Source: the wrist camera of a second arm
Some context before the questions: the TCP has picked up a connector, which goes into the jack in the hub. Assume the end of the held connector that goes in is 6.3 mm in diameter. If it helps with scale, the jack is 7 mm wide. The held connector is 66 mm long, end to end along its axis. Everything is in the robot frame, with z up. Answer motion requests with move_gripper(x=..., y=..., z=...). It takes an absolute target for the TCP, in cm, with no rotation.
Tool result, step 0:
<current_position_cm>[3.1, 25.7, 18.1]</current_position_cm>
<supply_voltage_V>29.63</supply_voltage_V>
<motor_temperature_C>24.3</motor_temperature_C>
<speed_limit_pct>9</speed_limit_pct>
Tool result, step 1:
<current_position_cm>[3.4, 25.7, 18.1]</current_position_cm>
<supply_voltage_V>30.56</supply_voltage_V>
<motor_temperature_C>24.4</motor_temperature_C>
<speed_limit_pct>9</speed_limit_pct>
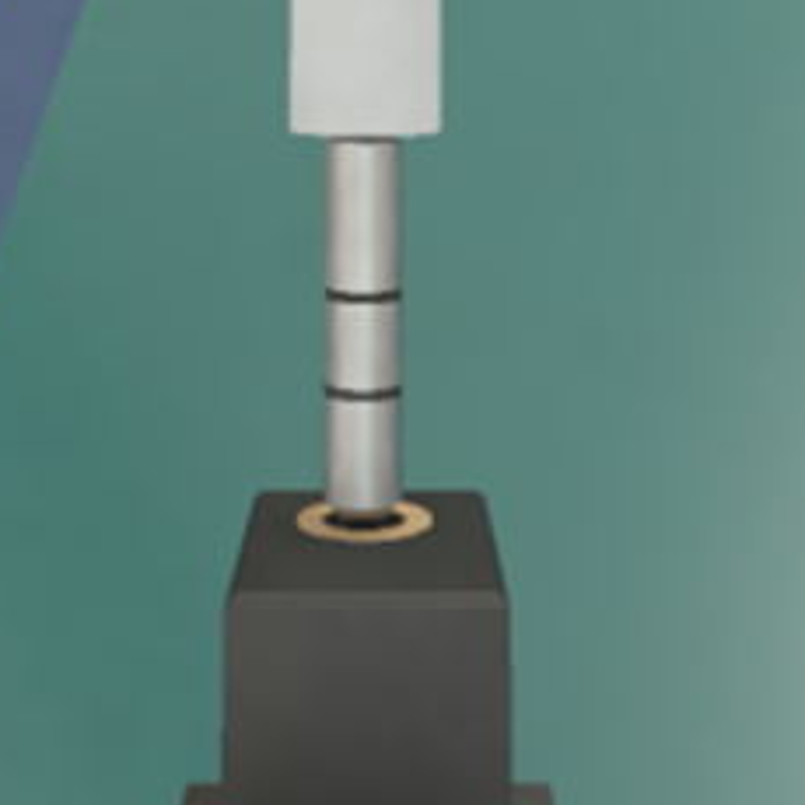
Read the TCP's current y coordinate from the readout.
25.7 cm

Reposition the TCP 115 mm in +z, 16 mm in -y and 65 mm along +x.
move_gripper(x=9.9, y=24.1, z=29.6)

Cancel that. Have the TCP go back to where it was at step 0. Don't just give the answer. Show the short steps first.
Now at [3.4, 25.7, 18.1]
Move by [-0.3, 0.0, 0.0]
x: 3.4 - 0.3 = 3.1
y: 25.7 + 0.0 = 25.7
z: 18.1 + 0.0 = 18.1
Answer: move_gripper(x=3.1, y=25.7, z=18.1)
